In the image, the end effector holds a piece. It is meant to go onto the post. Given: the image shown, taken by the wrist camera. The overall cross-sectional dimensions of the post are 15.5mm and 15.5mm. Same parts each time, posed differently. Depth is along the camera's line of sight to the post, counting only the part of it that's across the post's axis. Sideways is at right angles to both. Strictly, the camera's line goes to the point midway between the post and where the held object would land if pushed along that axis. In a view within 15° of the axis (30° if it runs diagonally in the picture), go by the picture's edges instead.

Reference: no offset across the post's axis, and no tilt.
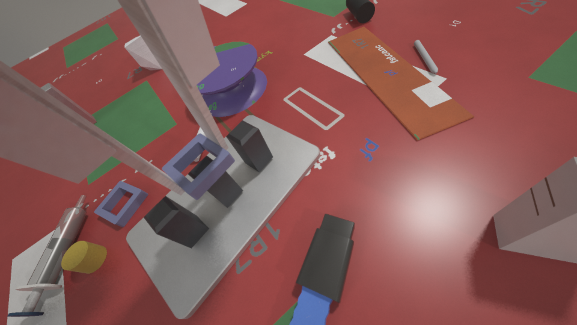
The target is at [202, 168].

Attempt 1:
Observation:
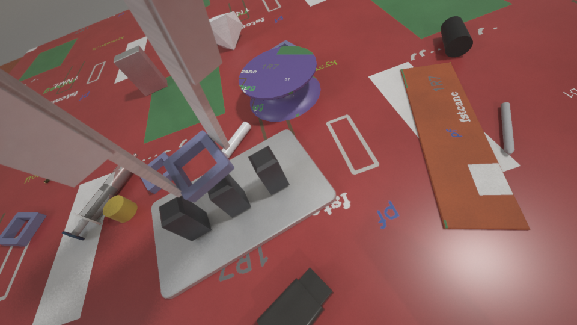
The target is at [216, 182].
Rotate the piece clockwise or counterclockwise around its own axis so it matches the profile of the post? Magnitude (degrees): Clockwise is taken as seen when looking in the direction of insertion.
10 degrees clockwise

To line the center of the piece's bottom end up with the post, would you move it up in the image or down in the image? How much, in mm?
0.6 mm down

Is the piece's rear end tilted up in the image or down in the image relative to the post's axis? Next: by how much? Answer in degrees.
8 degrees down

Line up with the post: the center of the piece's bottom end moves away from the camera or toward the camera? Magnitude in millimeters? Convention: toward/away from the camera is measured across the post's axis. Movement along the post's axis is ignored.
2.6 mm toward

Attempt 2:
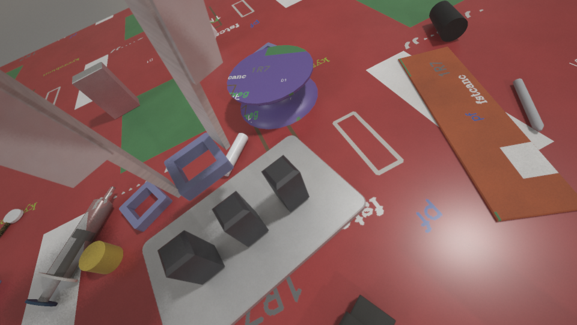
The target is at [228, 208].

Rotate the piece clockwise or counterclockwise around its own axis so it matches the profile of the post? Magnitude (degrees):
1 degree clockwise

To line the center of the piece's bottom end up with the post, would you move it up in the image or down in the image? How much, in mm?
6.0 mm down

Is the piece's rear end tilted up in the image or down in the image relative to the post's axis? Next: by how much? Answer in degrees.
0 degrees

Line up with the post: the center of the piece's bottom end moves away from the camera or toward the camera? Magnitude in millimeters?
32.1 mm toward

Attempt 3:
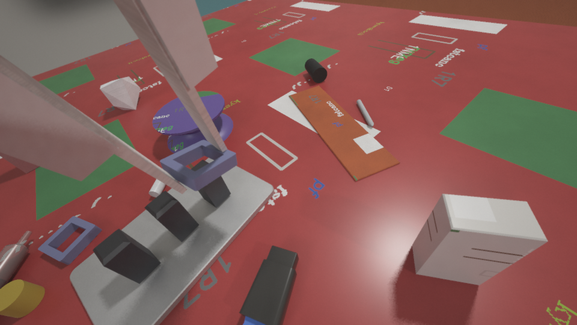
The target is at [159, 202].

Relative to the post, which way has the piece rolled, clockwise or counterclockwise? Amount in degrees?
3 degrees counterclockwise

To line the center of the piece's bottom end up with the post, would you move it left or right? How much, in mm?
29.7 mm left

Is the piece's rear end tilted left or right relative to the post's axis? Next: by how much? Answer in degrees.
14 degrees right

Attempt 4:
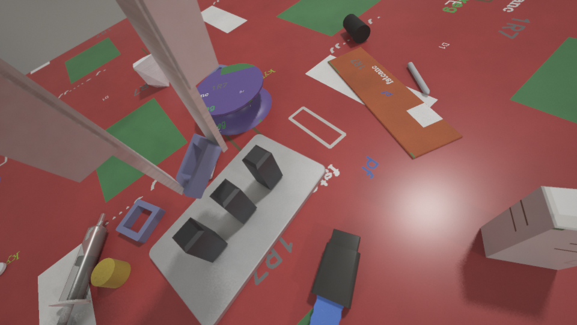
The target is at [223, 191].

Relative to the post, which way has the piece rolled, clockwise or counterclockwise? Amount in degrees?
2 degrees clockwise

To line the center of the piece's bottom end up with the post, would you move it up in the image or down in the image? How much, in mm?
2.7 mm down

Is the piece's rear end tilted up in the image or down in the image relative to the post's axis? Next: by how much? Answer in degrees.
27 degrees down

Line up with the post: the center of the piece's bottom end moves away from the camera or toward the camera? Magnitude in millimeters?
4.3 mm toward

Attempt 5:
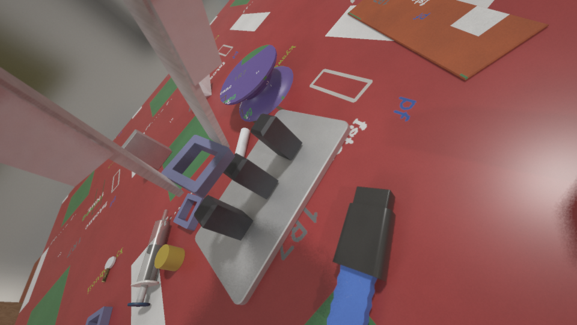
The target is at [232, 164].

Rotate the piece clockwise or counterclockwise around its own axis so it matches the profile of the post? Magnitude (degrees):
9 degrees clockwise

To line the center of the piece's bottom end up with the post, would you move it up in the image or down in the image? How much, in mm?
10.7 mm up

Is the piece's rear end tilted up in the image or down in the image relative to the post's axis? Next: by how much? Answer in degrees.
12 degrees up

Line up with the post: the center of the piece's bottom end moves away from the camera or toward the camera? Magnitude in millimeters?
1.2 mm toward
